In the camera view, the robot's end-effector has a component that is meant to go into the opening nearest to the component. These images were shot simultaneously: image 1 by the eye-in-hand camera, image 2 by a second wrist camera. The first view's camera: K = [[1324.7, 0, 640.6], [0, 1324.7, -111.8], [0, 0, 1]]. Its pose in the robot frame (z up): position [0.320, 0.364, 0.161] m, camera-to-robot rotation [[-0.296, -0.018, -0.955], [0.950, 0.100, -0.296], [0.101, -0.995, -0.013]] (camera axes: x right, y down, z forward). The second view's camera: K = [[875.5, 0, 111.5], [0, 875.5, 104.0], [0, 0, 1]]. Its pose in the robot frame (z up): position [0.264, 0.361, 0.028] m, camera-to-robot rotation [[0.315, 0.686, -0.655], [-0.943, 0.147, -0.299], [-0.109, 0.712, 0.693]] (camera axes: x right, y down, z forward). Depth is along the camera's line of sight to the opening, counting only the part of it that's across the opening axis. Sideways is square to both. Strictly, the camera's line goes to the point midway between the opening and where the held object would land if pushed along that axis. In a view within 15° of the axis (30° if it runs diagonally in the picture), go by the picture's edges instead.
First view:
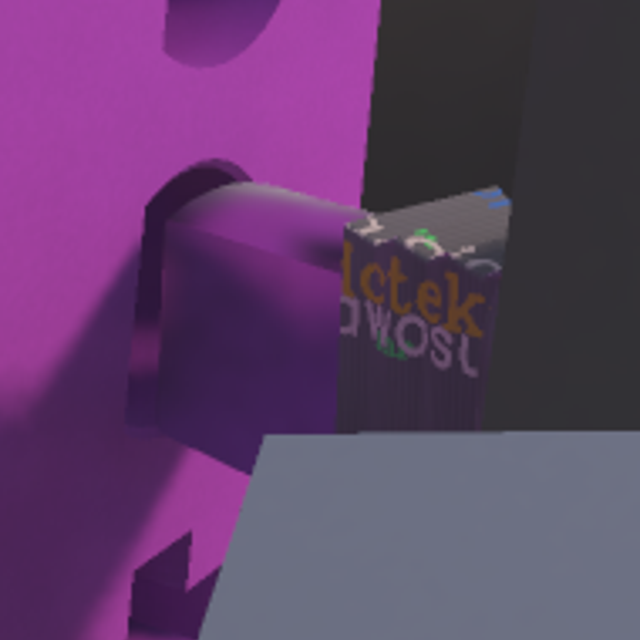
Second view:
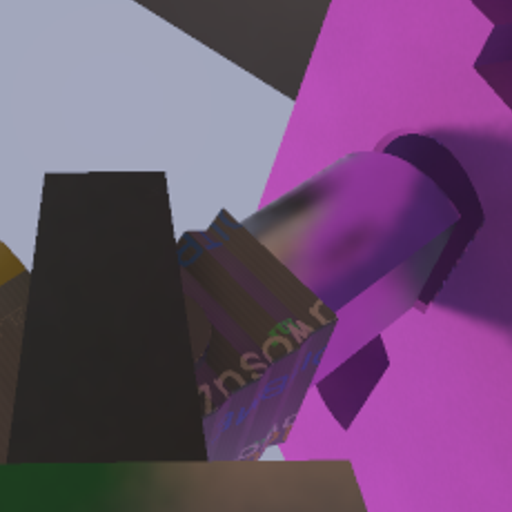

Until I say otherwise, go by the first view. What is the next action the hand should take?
Swing the component's tail end 5° toward the top of the picture and 19° away from the viewer, pivoting on its tip. Then guide it straight in.
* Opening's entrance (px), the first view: [188, 295]
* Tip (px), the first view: [220, 305]
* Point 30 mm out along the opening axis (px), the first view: [477, 360]
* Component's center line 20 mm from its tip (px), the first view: [365, 359]
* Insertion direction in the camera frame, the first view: [-0.95, -0.10, 0.30]
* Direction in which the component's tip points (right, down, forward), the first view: [-0.81, -0.04, 0.59]
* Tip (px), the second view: [398, 228]
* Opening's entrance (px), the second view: [419, 223]
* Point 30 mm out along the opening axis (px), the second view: [217, 268]
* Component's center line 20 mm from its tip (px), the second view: [293, 303]
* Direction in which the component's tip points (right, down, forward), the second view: [0.79, -0.40, 0.46]
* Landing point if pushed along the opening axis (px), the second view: [421, 223]
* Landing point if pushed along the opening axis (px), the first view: [187, 298]
